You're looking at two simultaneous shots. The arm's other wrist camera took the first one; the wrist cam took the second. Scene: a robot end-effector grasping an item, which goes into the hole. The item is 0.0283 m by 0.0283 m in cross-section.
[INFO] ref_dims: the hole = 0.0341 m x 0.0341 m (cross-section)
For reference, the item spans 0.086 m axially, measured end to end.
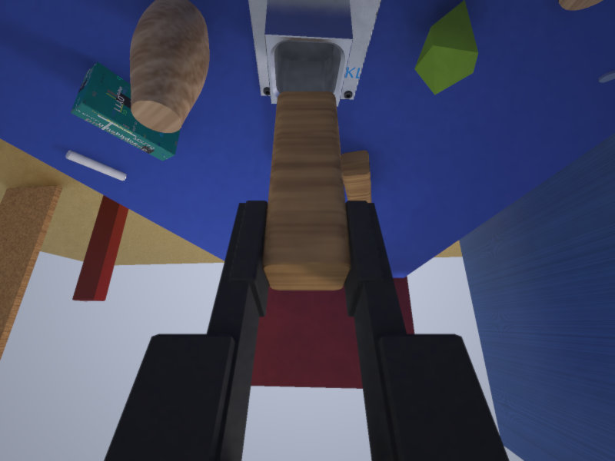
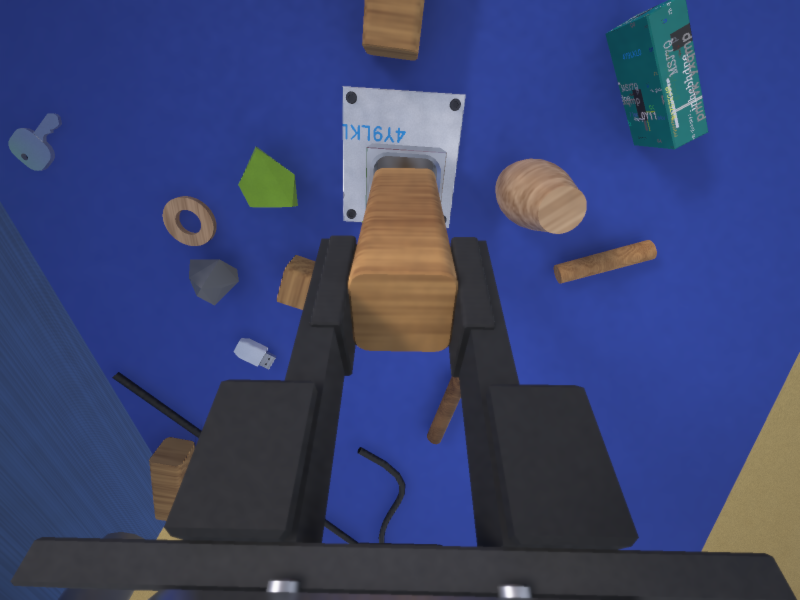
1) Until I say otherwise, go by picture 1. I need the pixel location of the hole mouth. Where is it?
[306, 76]
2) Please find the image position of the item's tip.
[306, 116]
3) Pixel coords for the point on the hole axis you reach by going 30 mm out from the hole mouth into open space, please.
[306, 120]
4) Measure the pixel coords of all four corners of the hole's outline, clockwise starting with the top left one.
[273, 43], [343, 47], [333, 101], [276, 99]
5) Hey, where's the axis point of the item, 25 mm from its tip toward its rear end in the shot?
[306, 151]
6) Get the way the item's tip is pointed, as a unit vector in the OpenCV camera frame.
[0.00, -0.86, 0.51]
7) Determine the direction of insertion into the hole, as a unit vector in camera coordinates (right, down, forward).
[0.00, -0.94, 0.35]
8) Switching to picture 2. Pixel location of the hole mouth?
[404, 191]
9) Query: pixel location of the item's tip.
[404, 198]
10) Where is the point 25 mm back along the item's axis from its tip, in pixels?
[403, 220]
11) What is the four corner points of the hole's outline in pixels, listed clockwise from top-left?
[373, 155], [438, 159], [432, 223], [371, 220]
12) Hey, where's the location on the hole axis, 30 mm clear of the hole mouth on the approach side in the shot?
[403, 202]
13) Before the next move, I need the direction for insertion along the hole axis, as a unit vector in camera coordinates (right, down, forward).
[0.02, -0.44, 0.90]
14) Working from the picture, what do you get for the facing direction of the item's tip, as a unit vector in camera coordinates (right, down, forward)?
[0.02, -0.59, 0.81]
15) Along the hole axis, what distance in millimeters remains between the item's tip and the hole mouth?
26.3 mm
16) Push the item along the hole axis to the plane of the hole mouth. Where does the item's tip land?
[404, 188]
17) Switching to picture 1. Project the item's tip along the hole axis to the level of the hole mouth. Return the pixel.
[306, 78]
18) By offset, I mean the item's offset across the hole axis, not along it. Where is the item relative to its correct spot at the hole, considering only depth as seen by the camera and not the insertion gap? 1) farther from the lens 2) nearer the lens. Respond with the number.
1
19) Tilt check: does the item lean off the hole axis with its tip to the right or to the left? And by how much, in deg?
0°
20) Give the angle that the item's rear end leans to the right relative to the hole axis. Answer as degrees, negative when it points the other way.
0
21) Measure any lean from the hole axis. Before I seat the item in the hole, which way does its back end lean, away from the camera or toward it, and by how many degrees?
Toward the camera, by 10 degrees.
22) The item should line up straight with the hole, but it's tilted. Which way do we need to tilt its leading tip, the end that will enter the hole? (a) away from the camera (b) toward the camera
b
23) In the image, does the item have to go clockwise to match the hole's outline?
Yes.
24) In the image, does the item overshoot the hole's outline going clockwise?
No.
